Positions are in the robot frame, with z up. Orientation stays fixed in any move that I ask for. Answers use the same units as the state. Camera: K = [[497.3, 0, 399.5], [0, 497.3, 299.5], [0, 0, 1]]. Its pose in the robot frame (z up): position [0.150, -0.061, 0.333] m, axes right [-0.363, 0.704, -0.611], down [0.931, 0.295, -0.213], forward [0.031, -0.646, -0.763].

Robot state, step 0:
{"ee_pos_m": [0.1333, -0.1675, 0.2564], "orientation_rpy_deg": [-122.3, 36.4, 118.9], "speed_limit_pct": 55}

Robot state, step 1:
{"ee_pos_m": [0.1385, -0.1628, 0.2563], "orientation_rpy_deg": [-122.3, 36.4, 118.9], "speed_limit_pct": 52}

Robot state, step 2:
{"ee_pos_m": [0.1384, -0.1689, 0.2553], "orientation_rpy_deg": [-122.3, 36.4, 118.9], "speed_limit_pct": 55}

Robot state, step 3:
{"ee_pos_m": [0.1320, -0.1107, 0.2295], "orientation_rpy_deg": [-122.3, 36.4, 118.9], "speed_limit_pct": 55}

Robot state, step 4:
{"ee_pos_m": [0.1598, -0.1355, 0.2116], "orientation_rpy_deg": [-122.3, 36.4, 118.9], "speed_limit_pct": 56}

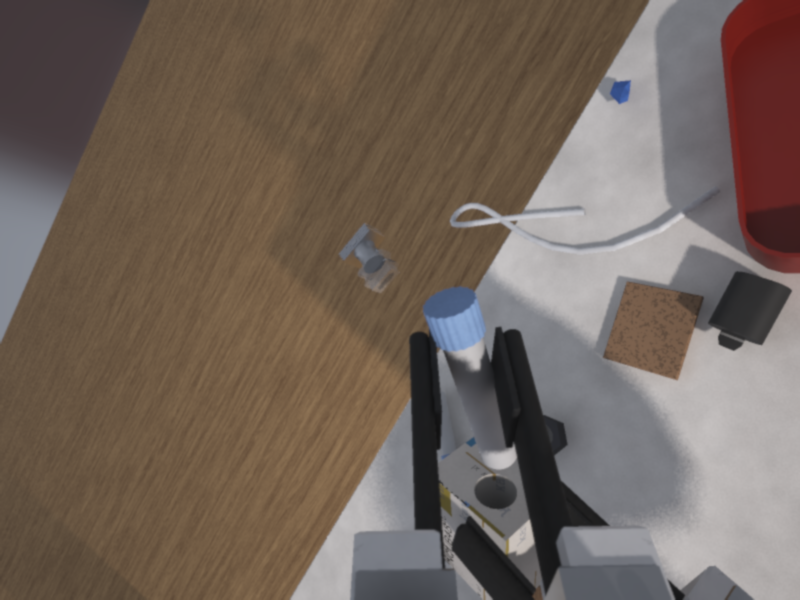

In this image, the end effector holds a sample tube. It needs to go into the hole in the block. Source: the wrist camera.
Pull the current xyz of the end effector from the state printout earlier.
[0.1598, -0.1355, 0.2116]

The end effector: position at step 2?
[0.1384, -0.1689, 0.2553]

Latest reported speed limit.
56%

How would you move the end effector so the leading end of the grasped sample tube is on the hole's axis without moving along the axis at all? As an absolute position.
[0.1606, -0.1364, 0.2126]
